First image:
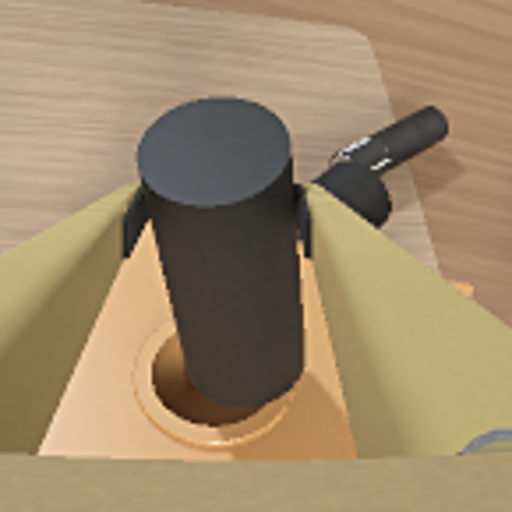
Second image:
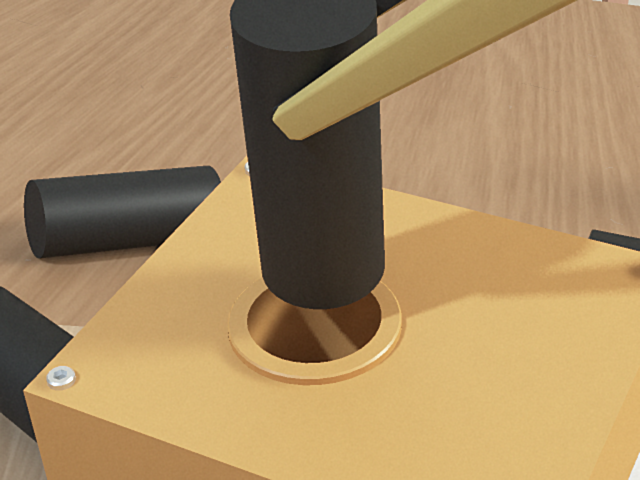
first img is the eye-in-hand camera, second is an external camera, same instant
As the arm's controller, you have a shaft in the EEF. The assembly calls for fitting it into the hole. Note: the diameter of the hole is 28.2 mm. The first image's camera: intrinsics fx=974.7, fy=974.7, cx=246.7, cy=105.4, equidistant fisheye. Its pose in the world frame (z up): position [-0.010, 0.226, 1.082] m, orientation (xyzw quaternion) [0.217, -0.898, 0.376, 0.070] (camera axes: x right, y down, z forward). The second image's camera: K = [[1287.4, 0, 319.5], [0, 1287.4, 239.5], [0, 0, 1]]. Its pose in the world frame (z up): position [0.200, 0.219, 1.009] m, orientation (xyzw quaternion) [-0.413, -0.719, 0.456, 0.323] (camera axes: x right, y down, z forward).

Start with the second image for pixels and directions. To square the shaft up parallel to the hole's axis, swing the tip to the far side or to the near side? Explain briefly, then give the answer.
If it were straight, the shaft would be seen about 51° from end-on
It's seen about 46° from end-on
Its rear end leans 51 - 46 = 5° to the near side, so its tip points to the far side
Final answer: near side
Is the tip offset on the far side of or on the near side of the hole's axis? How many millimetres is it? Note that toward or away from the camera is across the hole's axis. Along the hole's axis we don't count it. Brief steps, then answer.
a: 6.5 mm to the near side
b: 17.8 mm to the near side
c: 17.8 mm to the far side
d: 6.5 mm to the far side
The second image: tip at [323, 264], hole at [314, 316]
The first image: tip at [245, 356], hole at [214, 372]
Let g be the gap along the axis, d the offset away from the second image's camera, and s the offset to the right in the second image
s ≈ 2.6 mm
In the second image it looks 10.7 mm out along the axis: 0.75 g + 0.66 d = 10.7
In the first image it looks 6.7 mm across the axis (right is positive): 0.99 d + 0.12 s = 6.7
Solving: g = 8.6 mm, d = 6.5 mm
Final answer: d
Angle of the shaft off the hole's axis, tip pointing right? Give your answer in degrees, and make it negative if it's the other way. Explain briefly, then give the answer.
Tip at [323, 264]
50 mm back along its center line: [307, 67]
If it were straight, that would be at [309, 54]
The difference has a component of 2.6 px left
At about 5.44 px/mm, that's 2.6 / 5.44 = 0.5 mm
Its rear end leans asin(0.5 / 50) = 1° that way, so its tip points right
Final answer: 1
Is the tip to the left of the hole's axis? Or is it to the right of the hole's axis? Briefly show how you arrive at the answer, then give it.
Tip at [323, 264], hole at [314, 316]
Gap along the axis ≈ 8.5 mm
Pushed straight in, it lands at [325, 295]
Its miss has a component of 12.4 px right
Scale that way ≈ 4.74 px/mm
Offset = 12.4 / 4.74 = 2.6 mm
Final answer: right
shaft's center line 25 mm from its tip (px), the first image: [234, 285]
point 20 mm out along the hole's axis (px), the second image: [308, 241]
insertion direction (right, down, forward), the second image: [0.05, 0.79, 0.61]
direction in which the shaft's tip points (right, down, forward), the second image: [0.06, 0.73, 0.68]
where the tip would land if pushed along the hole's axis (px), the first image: [245, 377]
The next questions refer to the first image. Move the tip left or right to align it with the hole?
left
